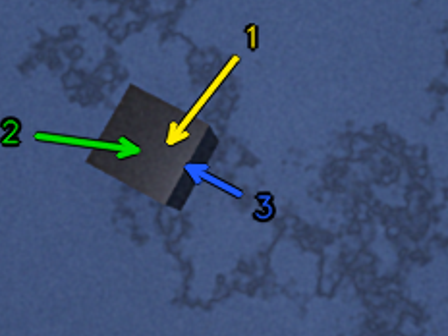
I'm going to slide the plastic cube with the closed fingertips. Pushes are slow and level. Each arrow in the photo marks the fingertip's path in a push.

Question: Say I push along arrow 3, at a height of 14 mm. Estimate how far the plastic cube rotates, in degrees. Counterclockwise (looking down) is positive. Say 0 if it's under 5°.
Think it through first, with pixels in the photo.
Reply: The push goes from [239, 194] to [188, 166].
In the photo, it goes mostly left.
The center of mass is at [157, 151].
The push's line passes through the center of mass.
Pushing left, through the center of mass, slides it with almost no turn.
Answer: 0
